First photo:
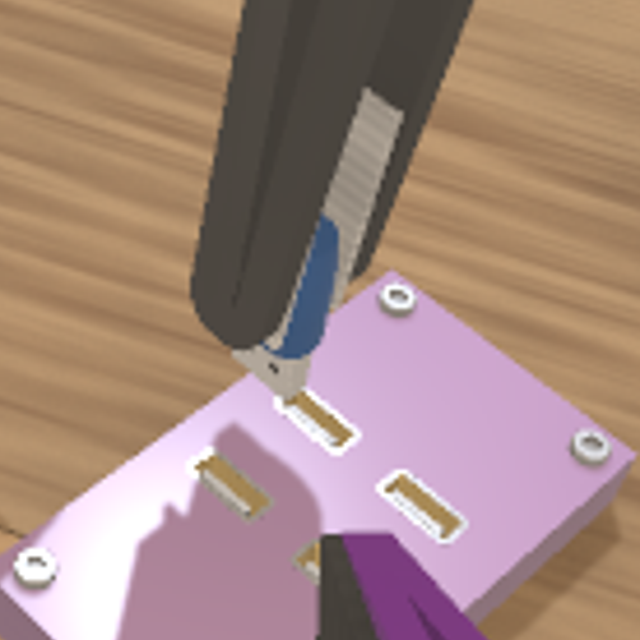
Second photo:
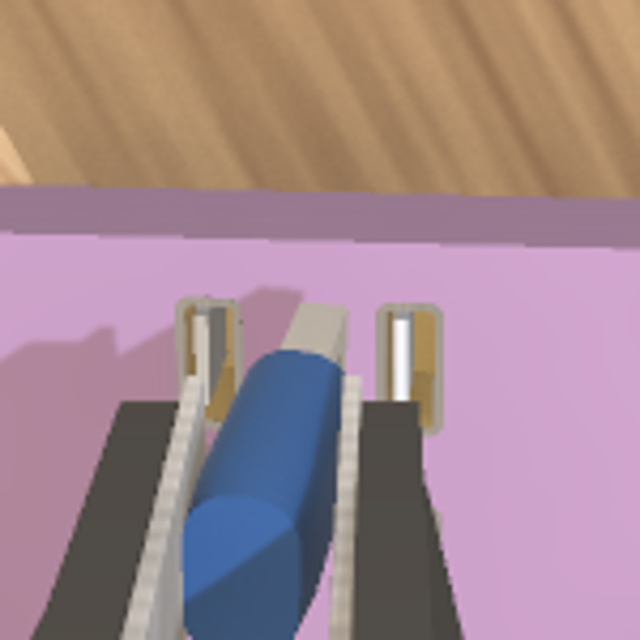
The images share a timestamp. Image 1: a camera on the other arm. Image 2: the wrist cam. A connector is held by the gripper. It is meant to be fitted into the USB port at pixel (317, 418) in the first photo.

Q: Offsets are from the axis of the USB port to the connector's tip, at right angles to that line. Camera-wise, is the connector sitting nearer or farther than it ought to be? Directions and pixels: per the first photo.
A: nearer

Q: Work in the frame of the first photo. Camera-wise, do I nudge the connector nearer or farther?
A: farther

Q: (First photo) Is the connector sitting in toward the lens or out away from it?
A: in

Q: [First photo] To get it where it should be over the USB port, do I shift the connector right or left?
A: right

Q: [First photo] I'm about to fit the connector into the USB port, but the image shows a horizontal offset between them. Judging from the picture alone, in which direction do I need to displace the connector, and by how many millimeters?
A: Right, 9.2 mm.

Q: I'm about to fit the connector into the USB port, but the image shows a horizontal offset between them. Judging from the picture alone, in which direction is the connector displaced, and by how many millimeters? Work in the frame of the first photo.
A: Left, 9.2 mm.
